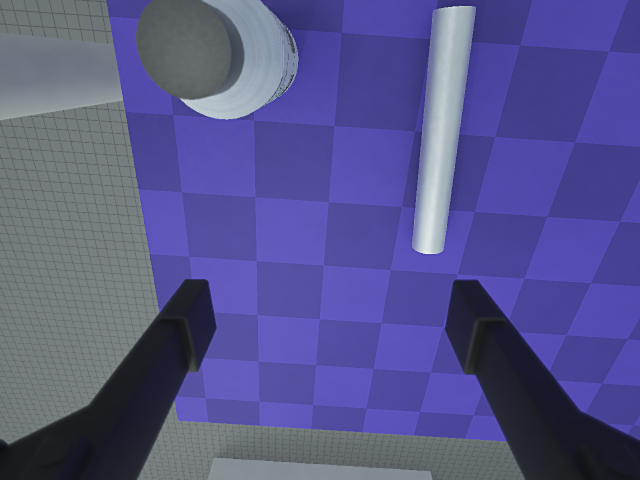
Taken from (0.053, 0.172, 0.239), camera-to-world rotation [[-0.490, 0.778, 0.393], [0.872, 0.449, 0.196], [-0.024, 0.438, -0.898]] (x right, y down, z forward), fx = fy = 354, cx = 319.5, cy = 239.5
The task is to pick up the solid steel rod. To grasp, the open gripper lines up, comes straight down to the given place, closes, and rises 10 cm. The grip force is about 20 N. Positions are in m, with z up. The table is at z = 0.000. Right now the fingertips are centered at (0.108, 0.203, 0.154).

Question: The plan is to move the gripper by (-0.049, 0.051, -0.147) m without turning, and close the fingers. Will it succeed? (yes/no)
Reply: yes

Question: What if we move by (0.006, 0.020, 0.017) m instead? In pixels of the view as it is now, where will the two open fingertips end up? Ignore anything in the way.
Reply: (255, 389) and (512, 392)

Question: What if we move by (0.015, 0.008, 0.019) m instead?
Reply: (198, 397) and (455, 400)

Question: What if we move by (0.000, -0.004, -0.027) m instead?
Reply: (225, 255) and (416, 255)
